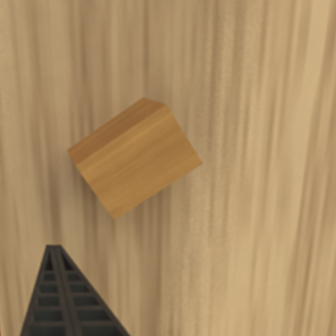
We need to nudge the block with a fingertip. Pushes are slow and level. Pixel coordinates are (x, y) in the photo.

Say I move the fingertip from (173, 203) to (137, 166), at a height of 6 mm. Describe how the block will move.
It slides along with almost no turn.
